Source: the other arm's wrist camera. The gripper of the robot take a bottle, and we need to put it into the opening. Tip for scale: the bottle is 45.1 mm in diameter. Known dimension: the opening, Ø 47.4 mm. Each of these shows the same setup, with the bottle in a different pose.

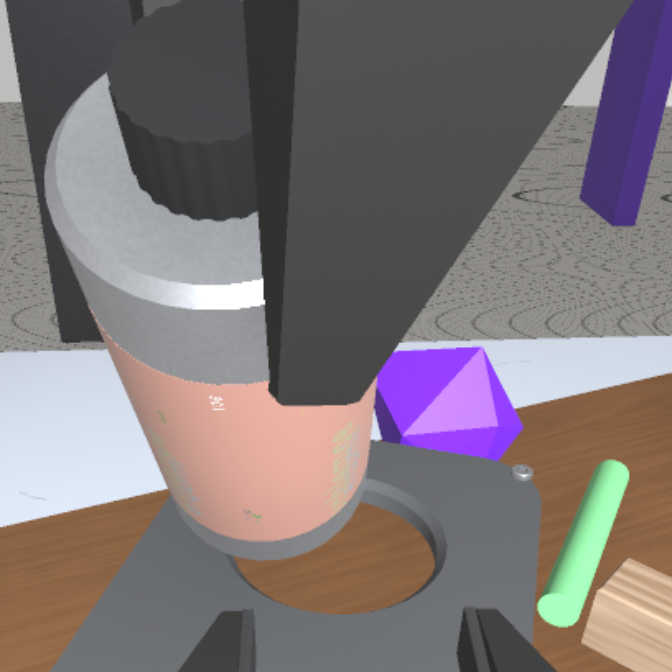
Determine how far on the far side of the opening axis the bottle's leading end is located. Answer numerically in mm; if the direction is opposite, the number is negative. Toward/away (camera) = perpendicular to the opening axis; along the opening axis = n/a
+8.5

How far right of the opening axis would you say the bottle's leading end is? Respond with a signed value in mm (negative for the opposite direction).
-15.8

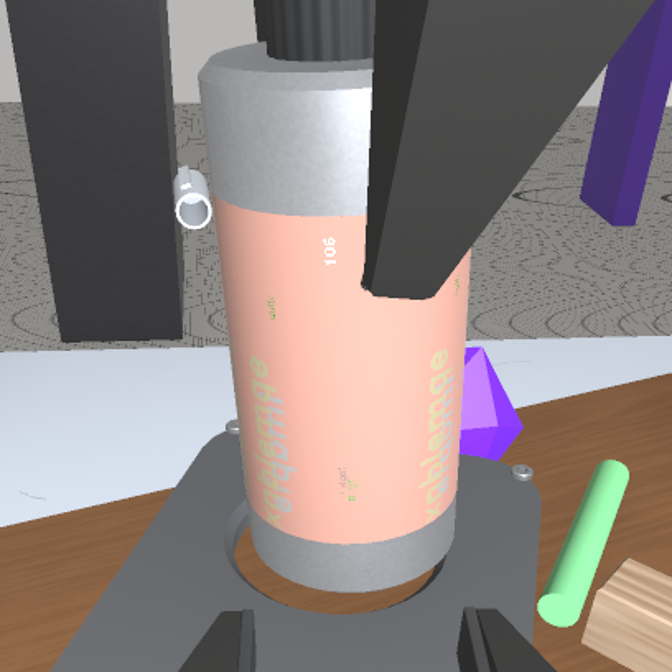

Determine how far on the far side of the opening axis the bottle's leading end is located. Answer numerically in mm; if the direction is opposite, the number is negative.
-3.7

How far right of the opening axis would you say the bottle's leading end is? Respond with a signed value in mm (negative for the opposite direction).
+3.8

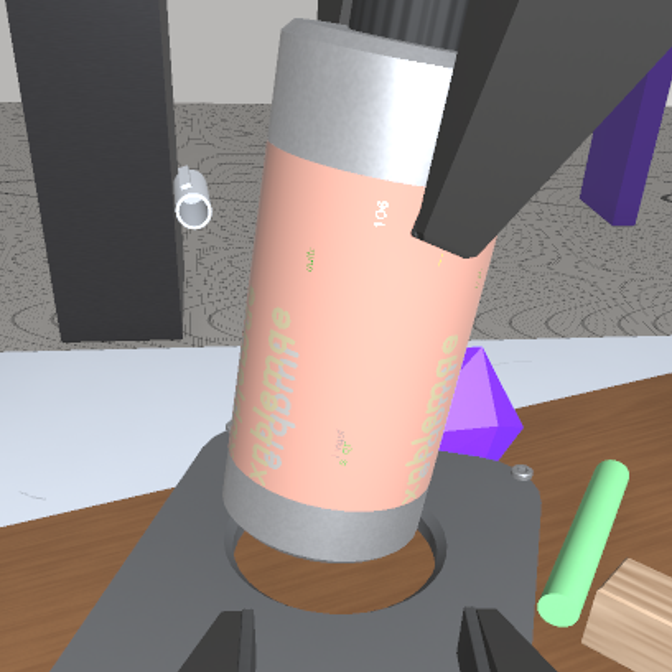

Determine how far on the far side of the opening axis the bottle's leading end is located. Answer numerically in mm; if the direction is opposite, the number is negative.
+2.6

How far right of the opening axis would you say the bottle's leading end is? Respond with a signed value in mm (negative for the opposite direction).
-3.9

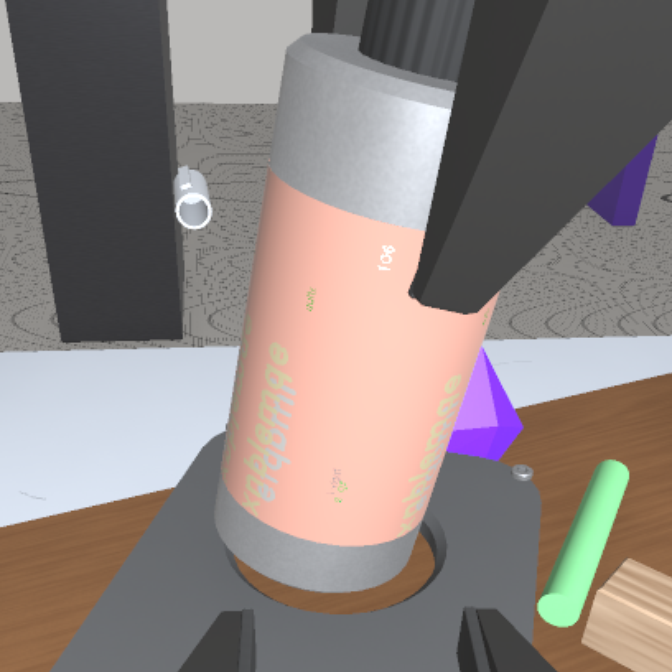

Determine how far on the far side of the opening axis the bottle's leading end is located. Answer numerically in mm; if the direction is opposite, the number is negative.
-2.9

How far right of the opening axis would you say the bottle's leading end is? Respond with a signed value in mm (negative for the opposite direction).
-5.3
